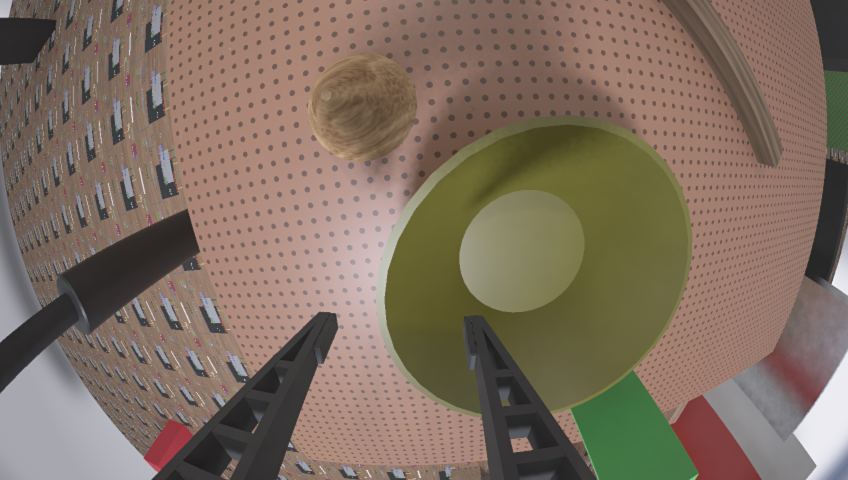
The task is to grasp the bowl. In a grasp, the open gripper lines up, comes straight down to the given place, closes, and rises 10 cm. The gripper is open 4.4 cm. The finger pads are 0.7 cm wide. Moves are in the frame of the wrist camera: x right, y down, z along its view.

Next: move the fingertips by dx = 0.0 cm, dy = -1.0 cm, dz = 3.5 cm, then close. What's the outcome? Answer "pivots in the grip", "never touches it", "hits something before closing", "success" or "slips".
pivots in the grip

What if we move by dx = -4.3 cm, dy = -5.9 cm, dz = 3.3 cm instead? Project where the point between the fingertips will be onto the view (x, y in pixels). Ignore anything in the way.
(314, 176)

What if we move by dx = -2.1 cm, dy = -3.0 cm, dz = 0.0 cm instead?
(338, 234)

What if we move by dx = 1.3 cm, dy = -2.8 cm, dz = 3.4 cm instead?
(433, 240)

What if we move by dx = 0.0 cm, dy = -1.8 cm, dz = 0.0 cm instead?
(398, 269)

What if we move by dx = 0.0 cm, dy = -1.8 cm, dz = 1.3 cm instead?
(401, 268)

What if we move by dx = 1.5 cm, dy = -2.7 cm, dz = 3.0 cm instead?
(439, 243)

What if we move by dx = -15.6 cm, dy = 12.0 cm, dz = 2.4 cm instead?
(185, 455)

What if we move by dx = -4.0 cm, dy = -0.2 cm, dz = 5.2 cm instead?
(331, 291)
